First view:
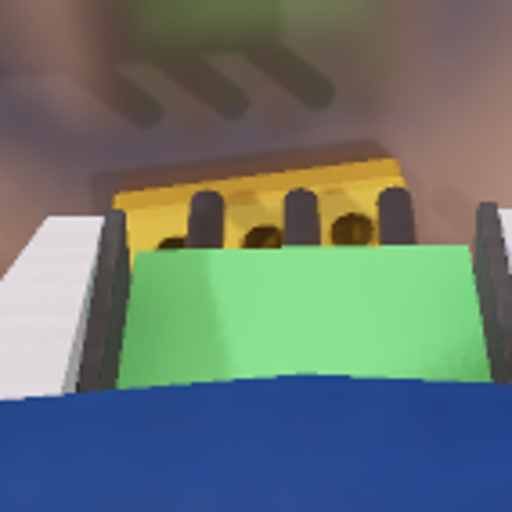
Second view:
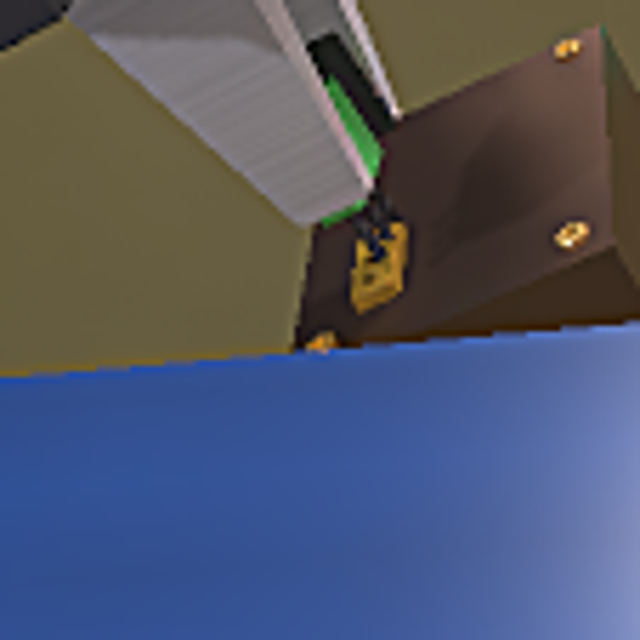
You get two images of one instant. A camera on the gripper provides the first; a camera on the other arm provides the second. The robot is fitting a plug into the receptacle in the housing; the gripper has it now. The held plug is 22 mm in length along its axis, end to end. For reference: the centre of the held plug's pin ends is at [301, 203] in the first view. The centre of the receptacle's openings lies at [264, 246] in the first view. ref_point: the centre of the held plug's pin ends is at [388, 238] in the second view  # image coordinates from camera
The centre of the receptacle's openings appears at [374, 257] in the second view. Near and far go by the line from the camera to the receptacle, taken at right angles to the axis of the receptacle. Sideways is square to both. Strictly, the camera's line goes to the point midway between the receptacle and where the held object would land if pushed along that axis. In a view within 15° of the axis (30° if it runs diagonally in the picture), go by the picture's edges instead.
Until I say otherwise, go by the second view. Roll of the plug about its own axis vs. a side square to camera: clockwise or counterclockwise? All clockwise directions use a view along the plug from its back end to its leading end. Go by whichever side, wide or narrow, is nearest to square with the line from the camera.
Clockwise

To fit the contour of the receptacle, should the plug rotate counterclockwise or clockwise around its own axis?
Counterclockwise

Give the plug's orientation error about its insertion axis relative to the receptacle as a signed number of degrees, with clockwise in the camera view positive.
4°

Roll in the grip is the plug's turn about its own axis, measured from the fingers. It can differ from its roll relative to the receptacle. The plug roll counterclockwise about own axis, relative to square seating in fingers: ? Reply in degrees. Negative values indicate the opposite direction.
0

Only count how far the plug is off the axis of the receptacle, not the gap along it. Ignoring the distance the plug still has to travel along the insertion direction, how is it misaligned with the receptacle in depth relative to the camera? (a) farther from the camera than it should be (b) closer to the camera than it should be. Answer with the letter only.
b

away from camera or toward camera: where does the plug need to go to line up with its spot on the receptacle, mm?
away from camera, 4 mm

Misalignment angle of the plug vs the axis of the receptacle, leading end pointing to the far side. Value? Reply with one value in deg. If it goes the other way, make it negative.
-6

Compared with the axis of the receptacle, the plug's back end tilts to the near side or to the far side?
Far side
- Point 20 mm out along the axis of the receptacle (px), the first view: [295, 464]
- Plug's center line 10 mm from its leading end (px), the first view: [302, 312]
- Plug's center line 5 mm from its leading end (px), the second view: [369, 209]
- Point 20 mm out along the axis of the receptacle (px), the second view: [298, 144]
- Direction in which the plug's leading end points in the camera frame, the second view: [0.48, 0.77, 0.43]
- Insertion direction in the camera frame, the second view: [0.43, 0.74, 0.52]
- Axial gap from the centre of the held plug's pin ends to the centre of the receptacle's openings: 3 mm
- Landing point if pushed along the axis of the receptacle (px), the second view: [399, 254]
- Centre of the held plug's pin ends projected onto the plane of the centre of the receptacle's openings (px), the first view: [296, 179]
